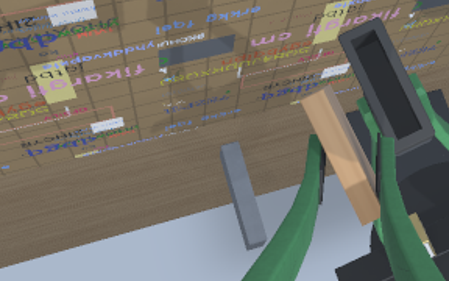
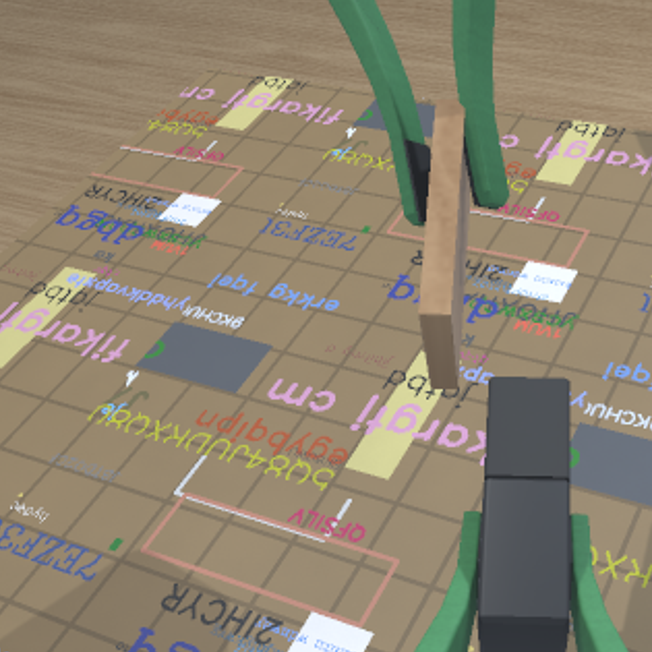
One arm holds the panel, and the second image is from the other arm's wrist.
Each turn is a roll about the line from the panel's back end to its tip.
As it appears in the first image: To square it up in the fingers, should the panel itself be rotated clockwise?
yes
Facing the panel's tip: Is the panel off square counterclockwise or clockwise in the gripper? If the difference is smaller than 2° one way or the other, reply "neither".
clockwise
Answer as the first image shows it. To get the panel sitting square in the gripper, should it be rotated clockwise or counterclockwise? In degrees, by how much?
clockwise, 29°
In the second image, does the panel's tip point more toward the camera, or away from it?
toward
